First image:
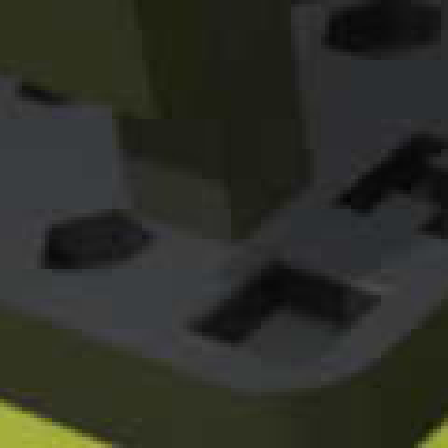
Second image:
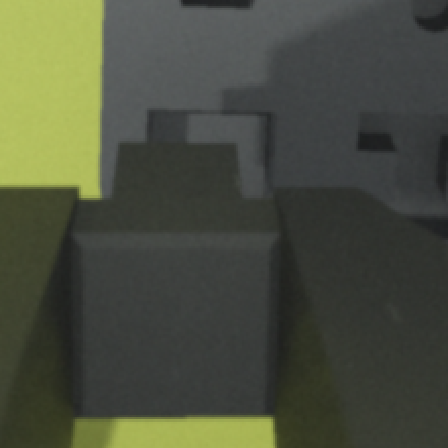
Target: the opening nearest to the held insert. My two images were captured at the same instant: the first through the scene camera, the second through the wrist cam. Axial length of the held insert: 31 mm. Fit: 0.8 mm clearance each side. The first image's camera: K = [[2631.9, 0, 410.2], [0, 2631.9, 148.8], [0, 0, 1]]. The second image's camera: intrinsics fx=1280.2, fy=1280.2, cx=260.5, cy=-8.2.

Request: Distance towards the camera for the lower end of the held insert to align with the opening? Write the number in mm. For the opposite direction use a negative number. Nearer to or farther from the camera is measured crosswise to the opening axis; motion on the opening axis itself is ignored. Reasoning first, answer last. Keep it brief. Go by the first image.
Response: The first image: tip at [223, 198], opening at [287, 308]
The second image: tip at [177, 196], opening at [209, 171]
Let g be the gap along the axis, d the offset away from the first image's camera, and s the offset to the right in the first image
s ≈ -4.8 mm
In the first image it looks 11.8 mm out along the axis: 0.83 g + 0.56 d + 0.01 s = 11.8
In the second image it looks 2.5 mm out along the axis: 0.37 g - 0.57 d + 0.73 s = 2.5
Solving: g = 14.9 mm, d = -0.9 mm
Final answer: -0.9

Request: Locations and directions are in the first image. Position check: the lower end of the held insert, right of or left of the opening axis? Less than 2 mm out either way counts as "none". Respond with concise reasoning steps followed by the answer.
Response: Tip at [223, 198], opening at [287, 308]
Gap along the axis ≈ 14.9 mm
Pushed straight in, it lands at [242, 321]
Its miss has a component of 47.1 px left
Scale that way ≈ 9.78 px/mm
Offset = 47.1 / 9.78 = 4.8 mm
Final answer: left

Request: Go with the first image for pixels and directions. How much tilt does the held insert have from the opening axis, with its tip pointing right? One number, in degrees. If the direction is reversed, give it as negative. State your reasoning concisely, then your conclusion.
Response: Tip at [223, 198]
10 mm back along its center line: [209, 112]
If it were straight, that would be at [209, 112]
The difference has a component of 0.0 px left
At about 10.3 px/mm, that's 0.0 / 10.3 = 0.0 mm
Its rear end leans asin(0.0 / 10) = 0° that way
Final answer: 0

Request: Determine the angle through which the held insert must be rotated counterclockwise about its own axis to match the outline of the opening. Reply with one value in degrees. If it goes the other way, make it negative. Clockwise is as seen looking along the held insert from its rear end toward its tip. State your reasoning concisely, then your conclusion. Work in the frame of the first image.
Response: Across its tip, its midline runs from [172, 183] to [274, 214]
Matched to the opening, that would run from [173, 182] to [273, 214]
So it's rolled about 1° counterclockwise
Final answer: -1
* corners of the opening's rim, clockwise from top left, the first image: [189, 325], [276, 255], [385, 292], [300, 365]
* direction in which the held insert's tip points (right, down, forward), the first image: [0.09, 0.85, 0.52]
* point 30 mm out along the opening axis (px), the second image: [215, 283]
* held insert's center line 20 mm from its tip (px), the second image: [176, 278]
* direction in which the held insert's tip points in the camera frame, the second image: [-0.06, -0.24, 0.97]
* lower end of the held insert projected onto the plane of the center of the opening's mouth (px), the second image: [177, 148]
